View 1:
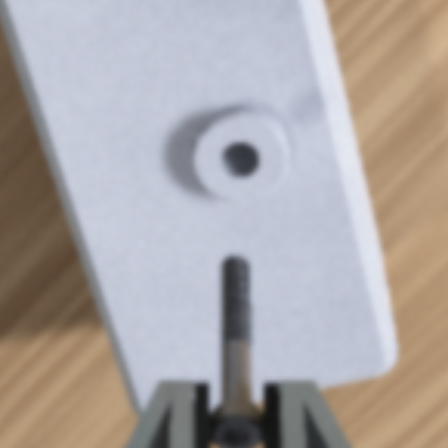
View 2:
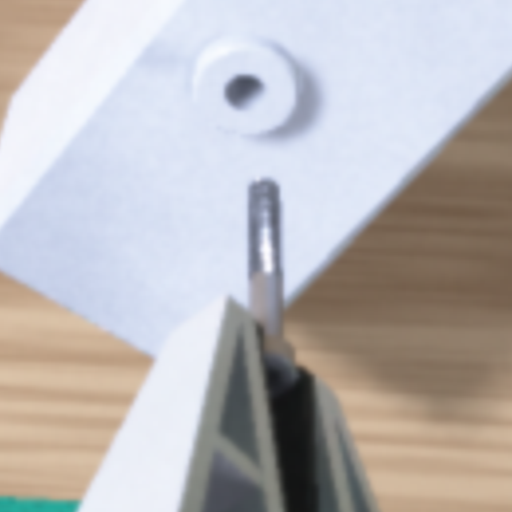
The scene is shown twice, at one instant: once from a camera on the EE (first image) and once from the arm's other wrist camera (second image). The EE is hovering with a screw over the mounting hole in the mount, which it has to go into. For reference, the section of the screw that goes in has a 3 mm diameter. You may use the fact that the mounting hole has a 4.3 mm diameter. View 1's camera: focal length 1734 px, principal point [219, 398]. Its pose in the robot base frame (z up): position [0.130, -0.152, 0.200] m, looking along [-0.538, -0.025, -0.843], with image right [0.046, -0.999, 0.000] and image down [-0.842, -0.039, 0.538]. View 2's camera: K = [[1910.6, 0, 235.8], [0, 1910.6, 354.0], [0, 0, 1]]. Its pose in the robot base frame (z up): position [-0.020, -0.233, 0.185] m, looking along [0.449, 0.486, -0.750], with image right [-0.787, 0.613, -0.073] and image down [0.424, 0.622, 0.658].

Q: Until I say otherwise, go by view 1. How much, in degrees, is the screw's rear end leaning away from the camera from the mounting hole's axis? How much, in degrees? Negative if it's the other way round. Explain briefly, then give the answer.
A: If it were straight, the screw would be seen about 28° from end-on
It's seen about 34° from end-on
Its rear end leans 34 - 28 = 6° away from the camera, so its tip points toward the camera
=> 6

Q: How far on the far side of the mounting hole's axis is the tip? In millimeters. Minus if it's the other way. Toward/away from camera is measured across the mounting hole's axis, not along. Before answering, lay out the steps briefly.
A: View 1: tip at [235, 266], mounting hole at [240, 160]
View 2: tip at [263, 190], mounting hole at [245, 92]
Let g be the gap along the axis, d the offset away from view 1's camera, and s the offset to the right in view 1
s ≈ -0.7 mm
In view 1 it looks 10.4 mm out along the axis: 0.42 g + 0.91 d = 10.4
In view 2 it looks 8.4 mm out along the axis: 0.55 g - 0.62 d - 0.56 s = 8.4
Solving: g = 18.1 mm, d = 3.1 mm
=> 3.1
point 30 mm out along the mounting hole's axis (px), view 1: [243, 297]
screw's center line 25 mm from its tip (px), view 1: [236, 424]
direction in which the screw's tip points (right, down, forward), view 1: [0.00, -0.61, 0.79]
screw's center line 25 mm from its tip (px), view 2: [266, 363]
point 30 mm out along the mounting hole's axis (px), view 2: [221, 288]
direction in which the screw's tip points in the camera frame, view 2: [0.00, -0.61, 0.79]
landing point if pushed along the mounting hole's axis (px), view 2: [275, 80]
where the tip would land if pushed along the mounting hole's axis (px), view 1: [234, 187]

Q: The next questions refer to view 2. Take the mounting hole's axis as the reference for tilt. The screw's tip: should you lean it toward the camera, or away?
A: toward

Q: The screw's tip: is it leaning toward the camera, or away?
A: away
